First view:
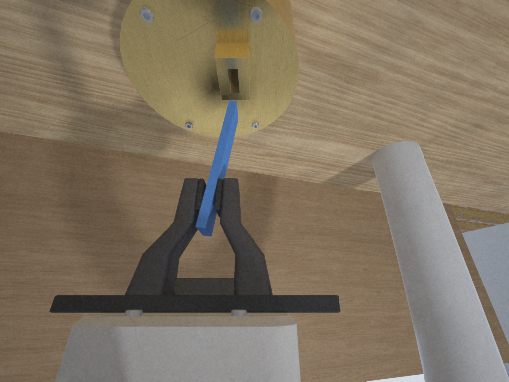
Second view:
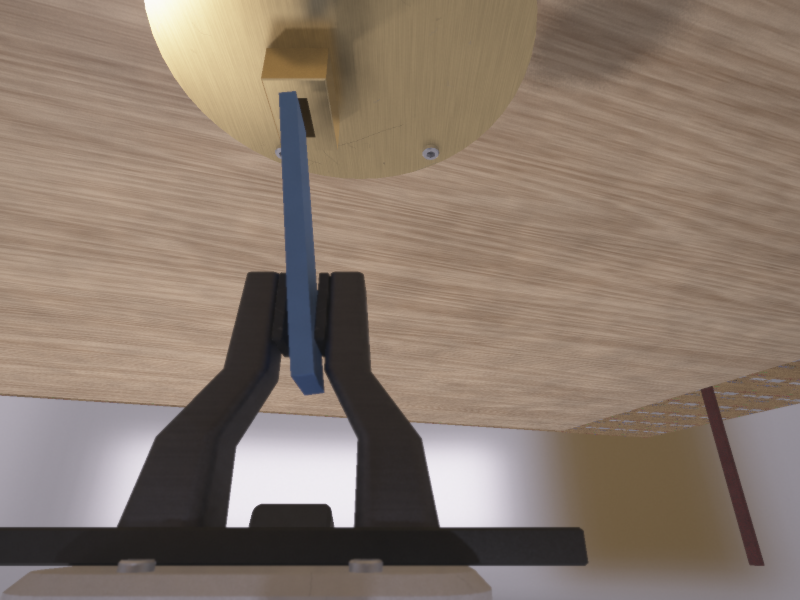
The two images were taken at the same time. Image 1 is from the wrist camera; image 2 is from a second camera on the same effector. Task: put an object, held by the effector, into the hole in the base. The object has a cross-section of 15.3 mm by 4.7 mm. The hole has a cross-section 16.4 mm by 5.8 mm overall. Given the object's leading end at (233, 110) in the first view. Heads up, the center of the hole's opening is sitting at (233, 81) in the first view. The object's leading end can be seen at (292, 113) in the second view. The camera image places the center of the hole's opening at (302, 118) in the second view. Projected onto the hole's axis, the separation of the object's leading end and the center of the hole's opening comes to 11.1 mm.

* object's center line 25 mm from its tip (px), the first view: (226, 140)
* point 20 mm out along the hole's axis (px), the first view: (232, 104)
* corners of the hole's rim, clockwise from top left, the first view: (227, 68), (237, 68), (239, 92), (230, 92)
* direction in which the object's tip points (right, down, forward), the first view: [0.14, -0.89, 0.43]
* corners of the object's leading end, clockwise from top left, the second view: (278, 92), (295, 90), (305, 132), (290, 133)
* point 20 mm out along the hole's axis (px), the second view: (296, 166)
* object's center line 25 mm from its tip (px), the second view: (296, 181)
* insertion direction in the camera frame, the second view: [0.00, -0.90, 0.43]
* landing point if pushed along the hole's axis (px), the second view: (296, 85)
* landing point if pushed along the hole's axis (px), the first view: (234, 97)
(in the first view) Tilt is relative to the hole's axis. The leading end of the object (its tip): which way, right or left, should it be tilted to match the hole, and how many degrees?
Left, 7.9°
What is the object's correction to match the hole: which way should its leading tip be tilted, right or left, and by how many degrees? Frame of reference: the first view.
Left, 7.9 degrees
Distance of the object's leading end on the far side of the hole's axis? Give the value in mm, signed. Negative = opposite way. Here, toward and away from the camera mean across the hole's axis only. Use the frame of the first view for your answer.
12.5
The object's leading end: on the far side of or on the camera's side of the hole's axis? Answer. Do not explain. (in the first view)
far side
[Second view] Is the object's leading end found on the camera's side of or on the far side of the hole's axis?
camera's side
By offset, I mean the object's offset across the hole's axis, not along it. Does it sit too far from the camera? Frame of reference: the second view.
No.
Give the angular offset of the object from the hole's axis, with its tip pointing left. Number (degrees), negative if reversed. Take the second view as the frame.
7.7
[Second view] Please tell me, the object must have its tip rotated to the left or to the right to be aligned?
To the right.
